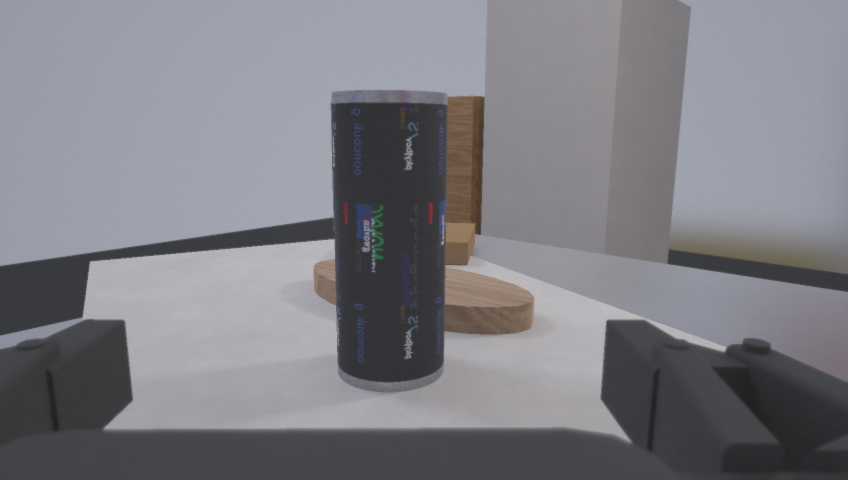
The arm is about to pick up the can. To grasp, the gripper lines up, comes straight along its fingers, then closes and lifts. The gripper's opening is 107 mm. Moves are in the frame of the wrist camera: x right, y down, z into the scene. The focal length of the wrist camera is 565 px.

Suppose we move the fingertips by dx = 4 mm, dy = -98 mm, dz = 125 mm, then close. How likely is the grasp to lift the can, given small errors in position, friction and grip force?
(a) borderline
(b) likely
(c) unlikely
b
